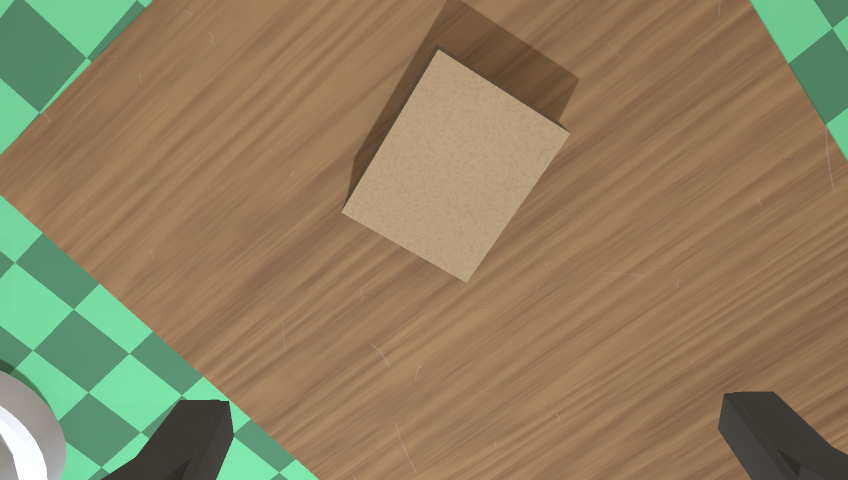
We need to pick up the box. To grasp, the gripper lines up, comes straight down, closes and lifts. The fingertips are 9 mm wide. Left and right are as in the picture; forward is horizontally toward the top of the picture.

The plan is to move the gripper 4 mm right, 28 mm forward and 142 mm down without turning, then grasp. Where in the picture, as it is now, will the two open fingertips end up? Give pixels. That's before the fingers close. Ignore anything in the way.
[330, 138] and [588, 134]

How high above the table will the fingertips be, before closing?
6 mm

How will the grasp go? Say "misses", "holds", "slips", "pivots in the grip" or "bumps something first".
holds

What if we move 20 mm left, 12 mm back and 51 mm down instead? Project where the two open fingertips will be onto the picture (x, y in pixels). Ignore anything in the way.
[214, 343] and [568, 338]

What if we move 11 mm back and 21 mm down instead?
[260, 402] and [676, 396]

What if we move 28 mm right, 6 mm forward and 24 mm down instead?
[372, 334] and [799, 328]

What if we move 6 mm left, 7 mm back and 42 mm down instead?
[253, 344] and [628, 338]

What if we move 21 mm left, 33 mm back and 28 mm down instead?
[197, 455] and [578, 449]
